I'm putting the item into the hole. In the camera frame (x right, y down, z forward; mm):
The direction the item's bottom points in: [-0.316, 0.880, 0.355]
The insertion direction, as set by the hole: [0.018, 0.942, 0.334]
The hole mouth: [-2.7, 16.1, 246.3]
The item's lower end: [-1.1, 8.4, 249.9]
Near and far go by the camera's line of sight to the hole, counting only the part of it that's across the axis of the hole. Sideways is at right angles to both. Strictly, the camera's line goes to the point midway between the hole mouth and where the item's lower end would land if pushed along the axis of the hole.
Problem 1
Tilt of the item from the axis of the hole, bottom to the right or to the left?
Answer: left
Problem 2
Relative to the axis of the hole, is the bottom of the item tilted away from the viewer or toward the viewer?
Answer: away
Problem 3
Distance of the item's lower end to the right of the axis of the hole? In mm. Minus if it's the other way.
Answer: 1.8
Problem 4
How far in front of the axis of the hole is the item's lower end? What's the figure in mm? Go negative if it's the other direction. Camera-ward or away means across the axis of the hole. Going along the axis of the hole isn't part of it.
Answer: -5.9
